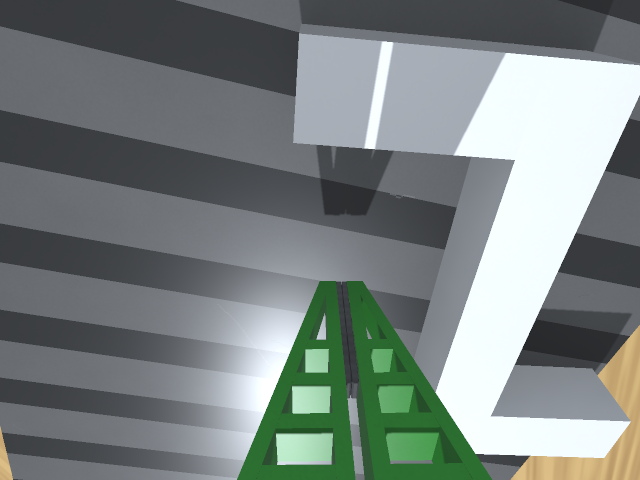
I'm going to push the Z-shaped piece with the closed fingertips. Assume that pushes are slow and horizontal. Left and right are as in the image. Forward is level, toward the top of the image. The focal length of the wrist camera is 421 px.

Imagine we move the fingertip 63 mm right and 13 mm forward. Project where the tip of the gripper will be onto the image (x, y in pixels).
(556, 250)

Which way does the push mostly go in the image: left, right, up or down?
right

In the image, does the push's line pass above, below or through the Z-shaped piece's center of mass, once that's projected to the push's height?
Above it

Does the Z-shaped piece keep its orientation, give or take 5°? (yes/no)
no

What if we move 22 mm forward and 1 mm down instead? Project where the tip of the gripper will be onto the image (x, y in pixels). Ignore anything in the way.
(342, 223)
